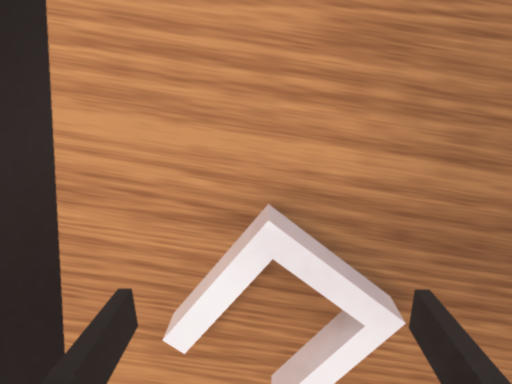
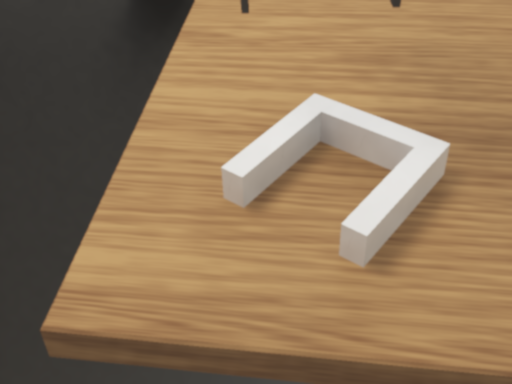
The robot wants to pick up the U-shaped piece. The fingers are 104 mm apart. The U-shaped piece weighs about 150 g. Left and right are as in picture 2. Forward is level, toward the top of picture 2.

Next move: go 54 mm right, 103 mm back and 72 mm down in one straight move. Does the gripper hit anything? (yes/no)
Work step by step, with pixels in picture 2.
Path of the gripper's tip: (319, 5) to (405, 167)
Height above the table: 106 mm to 34 mm
Nothing is in the way.
Answer: no
